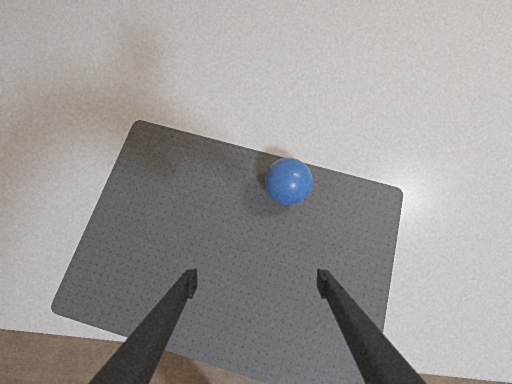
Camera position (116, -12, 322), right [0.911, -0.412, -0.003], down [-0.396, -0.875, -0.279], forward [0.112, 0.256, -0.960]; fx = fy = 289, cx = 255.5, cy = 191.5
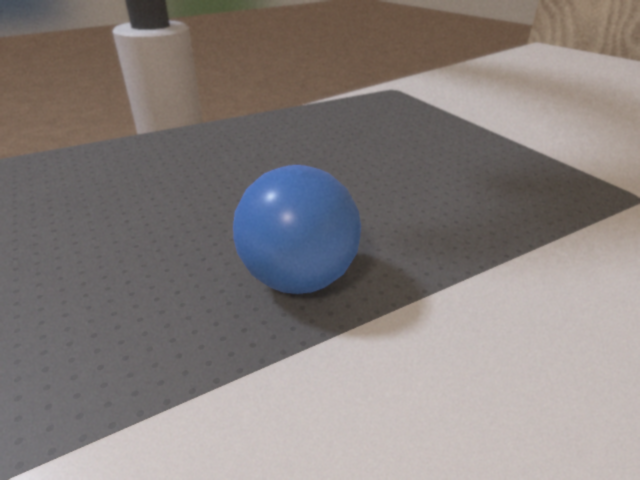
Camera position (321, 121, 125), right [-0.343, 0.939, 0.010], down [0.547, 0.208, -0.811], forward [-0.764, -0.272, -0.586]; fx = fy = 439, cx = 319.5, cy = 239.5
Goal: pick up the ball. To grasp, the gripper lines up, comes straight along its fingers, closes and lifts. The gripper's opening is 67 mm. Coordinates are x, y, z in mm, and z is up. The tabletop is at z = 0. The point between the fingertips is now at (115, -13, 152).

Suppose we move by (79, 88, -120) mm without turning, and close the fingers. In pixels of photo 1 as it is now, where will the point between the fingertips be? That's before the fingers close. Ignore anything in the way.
(290, 167)

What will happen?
It's held firmly, and lifts cleanly.

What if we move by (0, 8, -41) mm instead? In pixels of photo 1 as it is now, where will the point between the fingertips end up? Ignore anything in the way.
(252, 266)

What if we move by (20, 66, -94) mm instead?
(247, 201)

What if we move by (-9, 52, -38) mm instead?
(216, 215)

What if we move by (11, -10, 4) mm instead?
(283, 285)
